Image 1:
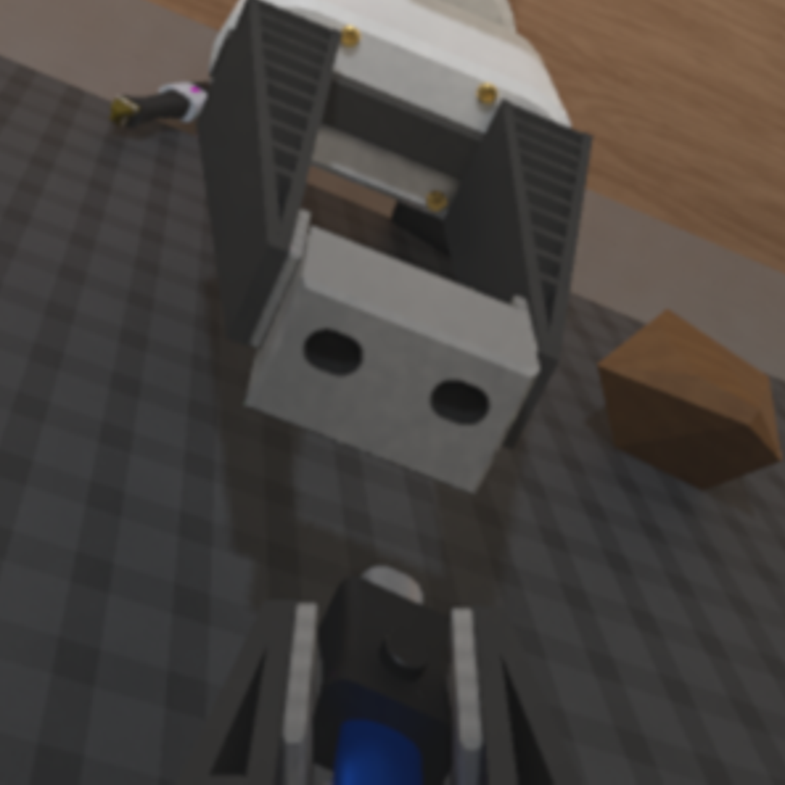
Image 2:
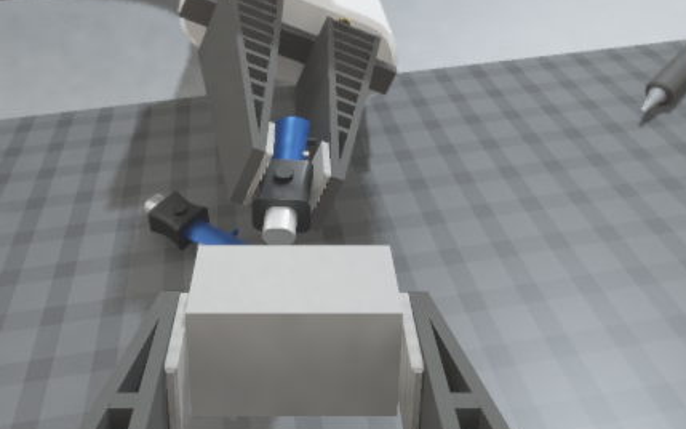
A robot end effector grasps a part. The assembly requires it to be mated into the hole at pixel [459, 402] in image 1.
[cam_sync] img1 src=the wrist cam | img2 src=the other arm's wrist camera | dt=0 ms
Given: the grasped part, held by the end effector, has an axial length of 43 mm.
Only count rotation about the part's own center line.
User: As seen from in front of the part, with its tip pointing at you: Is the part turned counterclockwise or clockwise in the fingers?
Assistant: Counterclockwise
